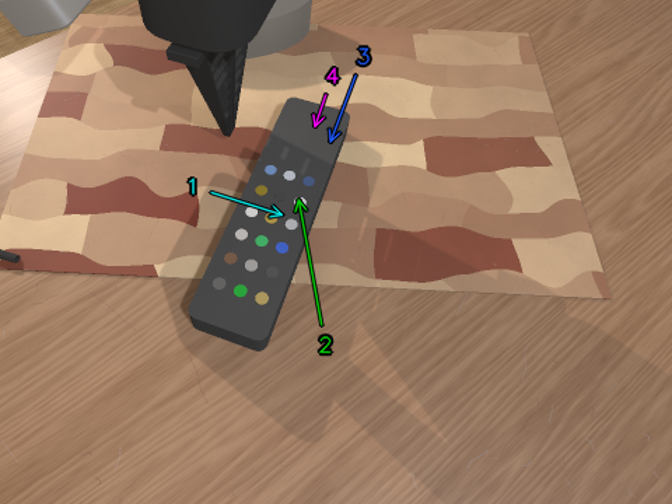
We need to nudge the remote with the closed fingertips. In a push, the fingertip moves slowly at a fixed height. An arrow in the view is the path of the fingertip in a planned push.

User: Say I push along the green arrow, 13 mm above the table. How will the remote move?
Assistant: It slides along with almost no turn.
